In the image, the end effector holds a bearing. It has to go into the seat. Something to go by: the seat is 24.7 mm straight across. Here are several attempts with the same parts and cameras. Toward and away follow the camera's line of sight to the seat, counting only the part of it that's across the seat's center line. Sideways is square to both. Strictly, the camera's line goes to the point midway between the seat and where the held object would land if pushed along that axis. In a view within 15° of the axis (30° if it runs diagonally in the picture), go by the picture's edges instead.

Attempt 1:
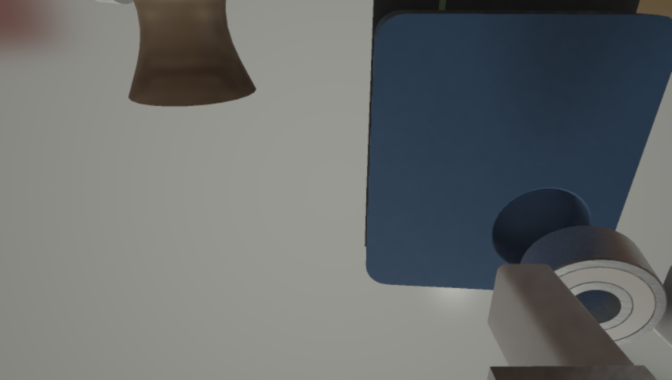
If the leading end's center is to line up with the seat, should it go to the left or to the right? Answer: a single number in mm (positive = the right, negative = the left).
-1.6
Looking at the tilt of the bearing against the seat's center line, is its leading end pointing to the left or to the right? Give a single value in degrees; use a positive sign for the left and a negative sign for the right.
-9

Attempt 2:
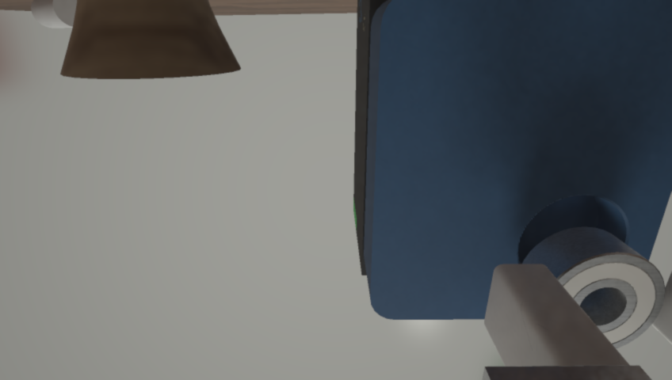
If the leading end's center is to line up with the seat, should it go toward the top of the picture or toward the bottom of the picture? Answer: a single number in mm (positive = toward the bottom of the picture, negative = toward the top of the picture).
-4.9
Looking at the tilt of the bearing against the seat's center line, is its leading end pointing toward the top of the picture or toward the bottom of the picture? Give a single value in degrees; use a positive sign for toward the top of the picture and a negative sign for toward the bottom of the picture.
0

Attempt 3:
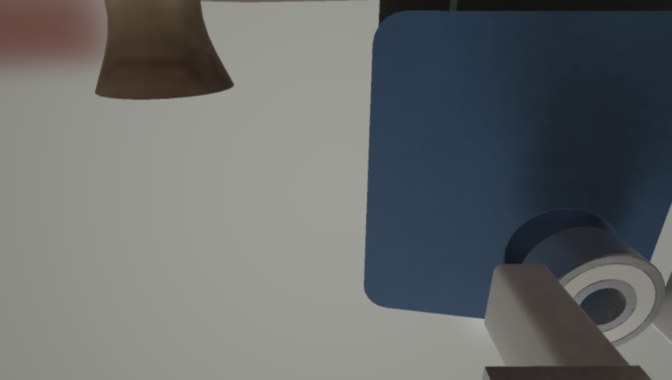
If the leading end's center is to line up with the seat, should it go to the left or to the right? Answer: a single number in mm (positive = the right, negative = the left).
-0.2
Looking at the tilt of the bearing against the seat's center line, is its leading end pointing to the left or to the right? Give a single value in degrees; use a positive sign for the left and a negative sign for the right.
8

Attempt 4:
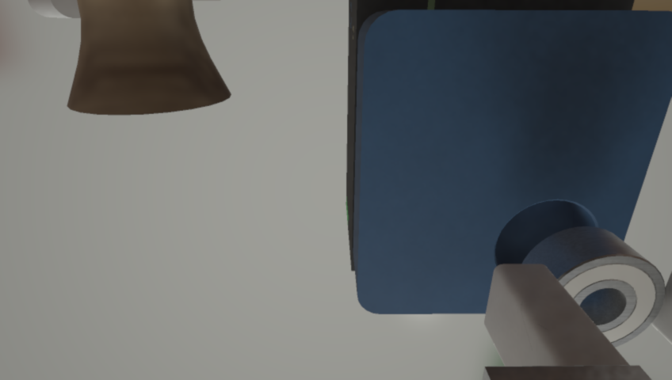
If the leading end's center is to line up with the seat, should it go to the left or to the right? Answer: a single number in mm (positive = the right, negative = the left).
0.0
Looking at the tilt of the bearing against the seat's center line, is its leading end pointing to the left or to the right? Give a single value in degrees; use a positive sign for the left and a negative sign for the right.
0

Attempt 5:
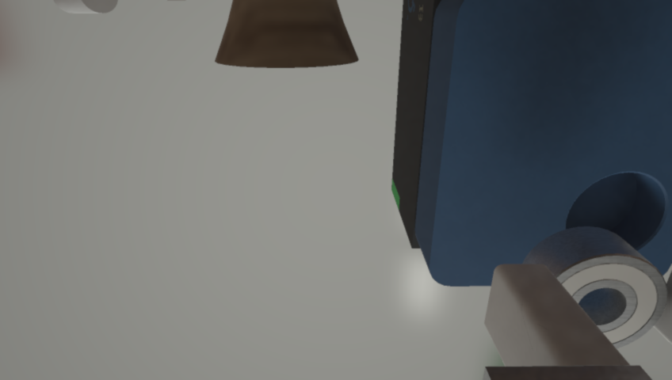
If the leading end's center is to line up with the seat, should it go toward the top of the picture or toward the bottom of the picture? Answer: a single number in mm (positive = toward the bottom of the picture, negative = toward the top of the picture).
-15.6

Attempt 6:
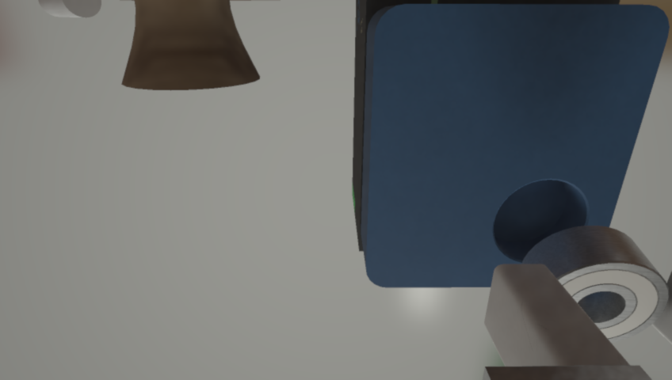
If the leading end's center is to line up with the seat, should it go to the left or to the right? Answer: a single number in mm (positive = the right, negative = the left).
1.4
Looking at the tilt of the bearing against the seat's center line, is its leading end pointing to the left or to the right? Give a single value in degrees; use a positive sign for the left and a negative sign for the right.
-11

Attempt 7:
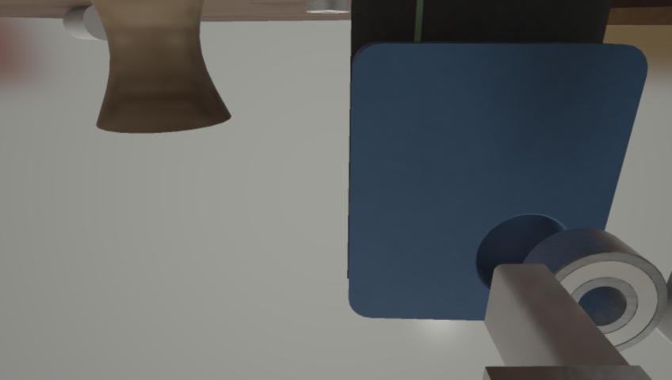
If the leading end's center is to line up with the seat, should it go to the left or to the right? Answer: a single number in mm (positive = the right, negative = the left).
-6.1
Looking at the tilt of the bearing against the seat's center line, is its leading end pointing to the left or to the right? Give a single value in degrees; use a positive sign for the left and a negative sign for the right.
0

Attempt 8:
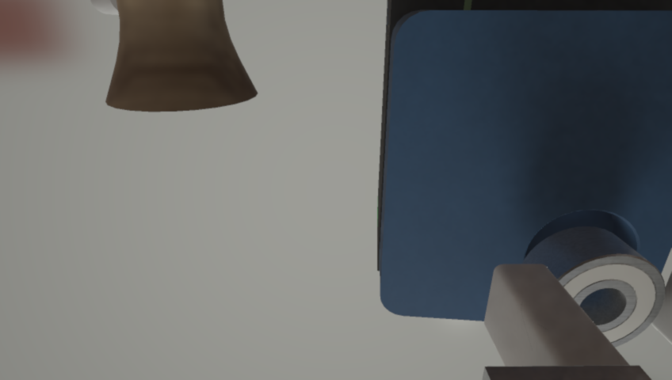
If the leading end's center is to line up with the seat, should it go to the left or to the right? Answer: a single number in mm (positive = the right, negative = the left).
3.6
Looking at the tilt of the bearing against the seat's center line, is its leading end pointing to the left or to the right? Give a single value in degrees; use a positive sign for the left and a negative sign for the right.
5
